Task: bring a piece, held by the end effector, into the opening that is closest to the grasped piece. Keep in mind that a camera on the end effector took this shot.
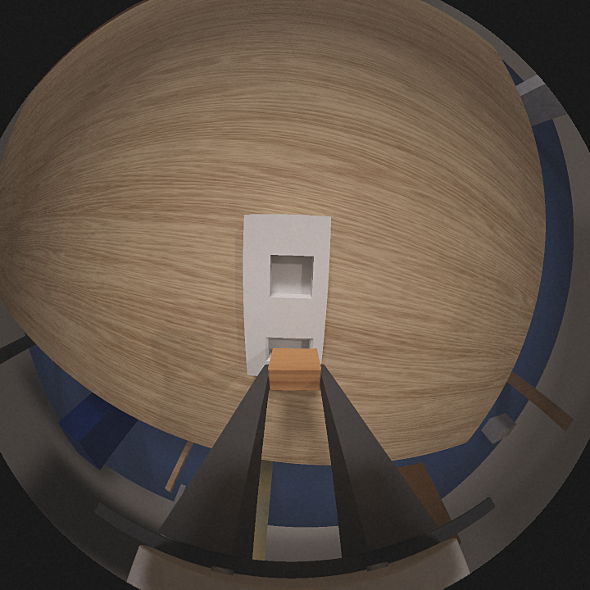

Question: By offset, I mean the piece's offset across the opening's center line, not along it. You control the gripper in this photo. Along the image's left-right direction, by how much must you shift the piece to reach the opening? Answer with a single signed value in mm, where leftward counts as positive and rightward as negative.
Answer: +4 mm

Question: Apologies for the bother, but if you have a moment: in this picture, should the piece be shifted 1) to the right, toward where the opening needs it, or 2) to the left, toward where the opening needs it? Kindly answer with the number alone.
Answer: 2
